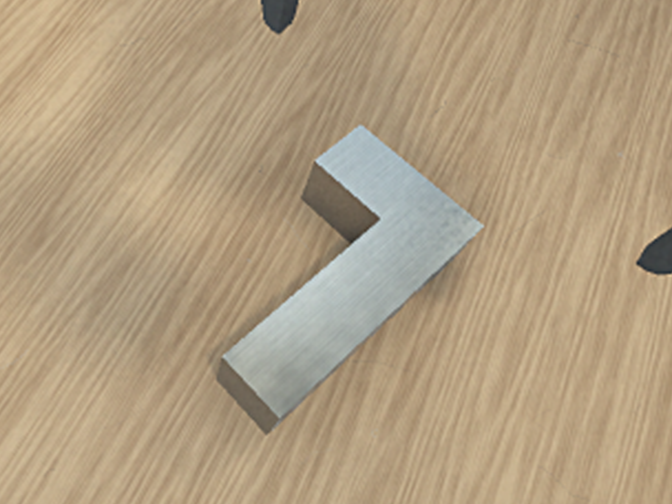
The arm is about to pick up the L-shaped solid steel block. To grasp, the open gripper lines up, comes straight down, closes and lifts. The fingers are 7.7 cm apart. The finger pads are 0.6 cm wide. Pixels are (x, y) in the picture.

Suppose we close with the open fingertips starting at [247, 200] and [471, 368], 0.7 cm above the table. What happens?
It's held firmly, and lifts cleanly.
